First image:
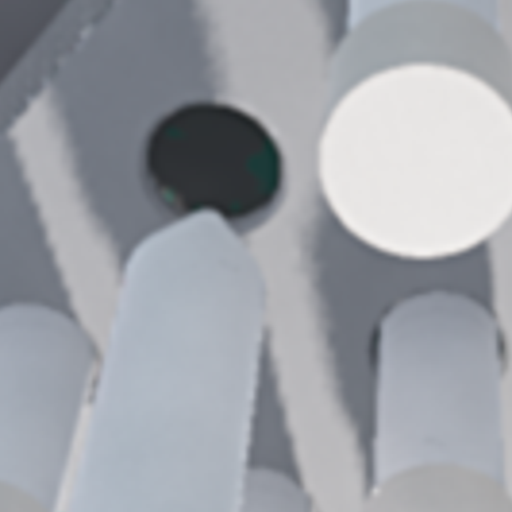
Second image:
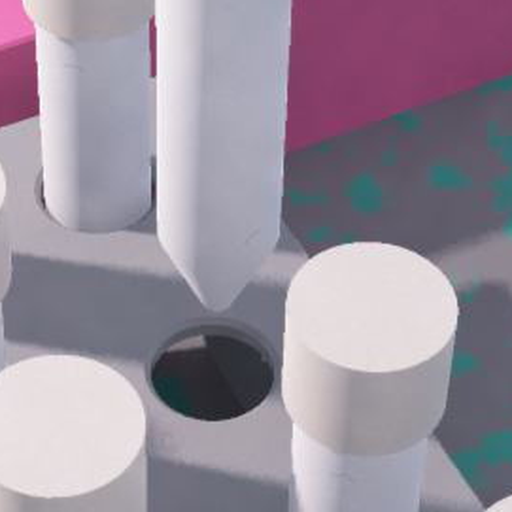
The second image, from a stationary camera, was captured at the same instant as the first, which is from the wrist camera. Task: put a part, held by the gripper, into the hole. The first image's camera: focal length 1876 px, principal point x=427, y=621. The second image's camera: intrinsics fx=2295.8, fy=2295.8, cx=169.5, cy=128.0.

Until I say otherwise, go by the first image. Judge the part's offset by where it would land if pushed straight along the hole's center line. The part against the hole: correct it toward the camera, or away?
away
